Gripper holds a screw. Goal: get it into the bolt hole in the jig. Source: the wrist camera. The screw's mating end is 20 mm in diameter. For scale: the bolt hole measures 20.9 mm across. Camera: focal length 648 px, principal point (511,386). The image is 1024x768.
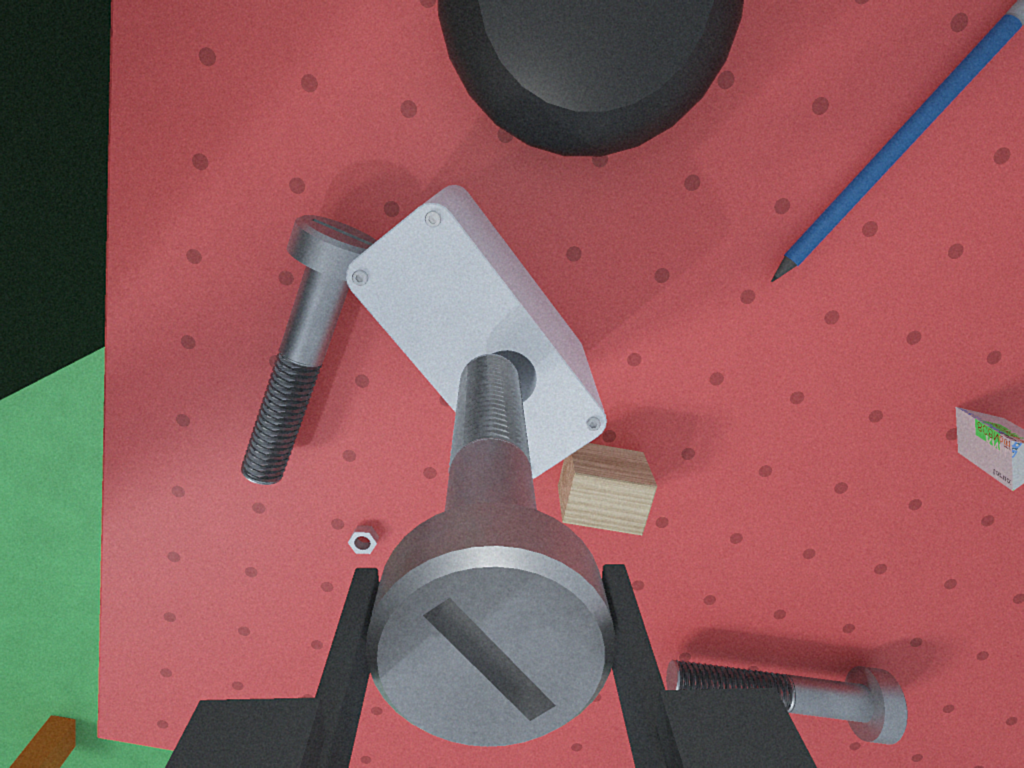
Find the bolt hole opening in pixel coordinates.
(506,379)
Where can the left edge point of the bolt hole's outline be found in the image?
(476,377)
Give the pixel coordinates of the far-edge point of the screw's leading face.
(488,406)
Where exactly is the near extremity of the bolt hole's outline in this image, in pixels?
(508,350)
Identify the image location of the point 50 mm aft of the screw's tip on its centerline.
(490,448)
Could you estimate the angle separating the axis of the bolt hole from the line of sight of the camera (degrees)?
20 deg
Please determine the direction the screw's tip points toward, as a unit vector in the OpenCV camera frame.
[-0.03, -0.35, 0.94]
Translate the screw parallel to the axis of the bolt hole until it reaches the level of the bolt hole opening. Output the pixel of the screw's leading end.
(491,370)
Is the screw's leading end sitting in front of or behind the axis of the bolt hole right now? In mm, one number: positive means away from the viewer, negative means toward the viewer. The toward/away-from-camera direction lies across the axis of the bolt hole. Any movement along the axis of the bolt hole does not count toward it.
-2.8
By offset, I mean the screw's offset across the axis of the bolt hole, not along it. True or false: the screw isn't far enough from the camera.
True
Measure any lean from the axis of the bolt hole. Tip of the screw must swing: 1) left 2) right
2
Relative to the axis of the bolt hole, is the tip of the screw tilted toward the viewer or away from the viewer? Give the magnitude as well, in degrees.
away, 1 deg
